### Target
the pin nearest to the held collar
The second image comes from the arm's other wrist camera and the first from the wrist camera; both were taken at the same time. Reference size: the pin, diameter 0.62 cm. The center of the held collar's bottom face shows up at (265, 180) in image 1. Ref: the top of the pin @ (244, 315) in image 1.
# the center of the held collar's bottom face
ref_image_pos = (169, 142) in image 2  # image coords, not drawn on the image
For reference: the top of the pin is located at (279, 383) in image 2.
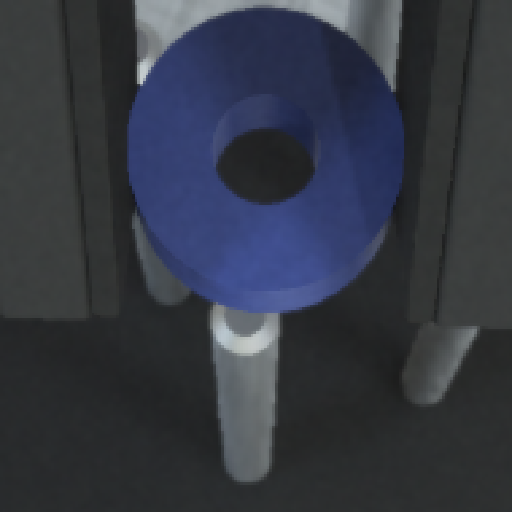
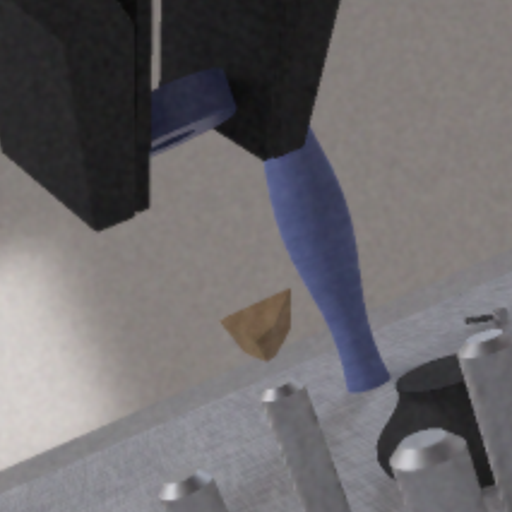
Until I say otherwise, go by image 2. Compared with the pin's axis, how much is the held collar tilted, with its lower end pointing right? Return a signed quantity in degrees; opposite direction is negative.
0
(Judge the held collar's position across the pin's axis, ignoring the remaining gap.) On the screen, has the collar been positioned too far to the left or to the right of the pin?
It has been positioned too far to the left.
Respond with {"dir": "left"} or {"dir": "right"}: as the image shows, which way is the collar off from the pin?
{"dir": "left"}
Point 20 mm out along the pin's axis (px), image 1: (243, 230)
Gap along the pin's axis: 32.6 mm
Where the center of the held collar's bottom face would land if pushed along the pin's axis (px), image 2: (263, 388)
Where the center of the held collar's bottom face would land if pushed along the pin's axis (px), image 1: (262, 332)
